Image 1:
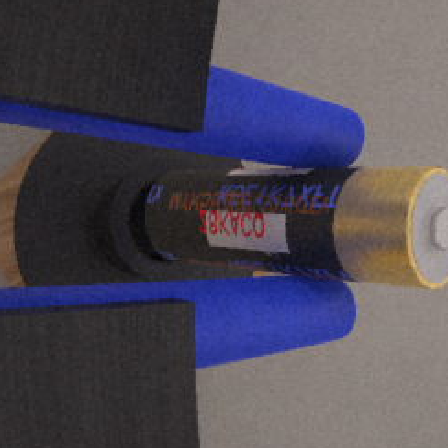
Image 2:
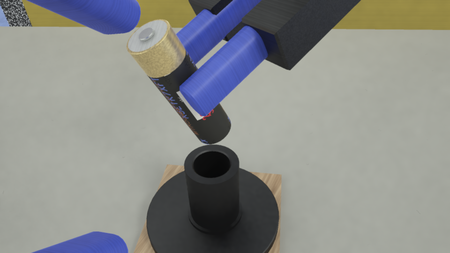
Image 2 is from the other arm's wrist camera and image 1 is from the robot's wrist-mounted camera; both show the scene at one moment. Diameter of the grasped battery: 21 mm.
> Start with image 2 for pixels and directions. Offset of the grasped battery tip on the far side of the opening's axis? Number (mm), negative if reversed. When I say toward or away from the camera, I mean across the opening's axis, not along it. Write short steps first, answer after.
Image 2: tip at (214, 129), opening at (211, 163)
Image 1: tip at (178, 215), opening at (168, 220)
Let g be the gap along the axis, d the offset away from image 2's camera, and s the offset to the right in image 2
s ≈ 2.8 mm
In image 2 it looks 19.1 mm out along the axis: 0.7 g + 0.71 d - 0.01 s = 19.1
In image 1 it looks 2.7 mm out along the axis: 0.23 g - 0.69 d - 0.68 s = 2.7
Solving: g = 25.5 mm, d = 1.8 mm
Final answer: 1.8
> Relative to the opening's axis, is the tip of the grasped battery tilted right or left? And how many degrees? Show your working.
Tip at (214, 129)
50 mm back along its center line: (170, 68)
If it were straight, that would be at (209, 48)
The difference has a component of 39.4 px left
At about 2.14 px/mm, that's 39.4 / 2.14 = 18.4 mm
Its back end leans asin(18.4 / 50) = 22° that way, so its tip points right
Final answer: Right, 22°
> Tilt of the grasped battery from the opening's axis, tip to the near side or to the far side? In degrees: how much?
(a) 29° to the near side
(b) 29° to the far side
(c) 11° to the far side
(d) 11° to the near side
c
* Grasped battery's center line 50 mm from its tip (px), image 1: (344, 224)
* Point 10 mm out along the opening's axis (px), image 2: (210, 151)
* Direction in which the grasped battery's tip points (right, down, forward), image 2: [0.38, 0.57, 0.73]
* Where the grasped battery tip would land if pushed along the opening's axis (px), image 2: (216, 160)
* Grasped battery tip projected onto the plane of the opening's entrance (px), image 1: (156, 220)
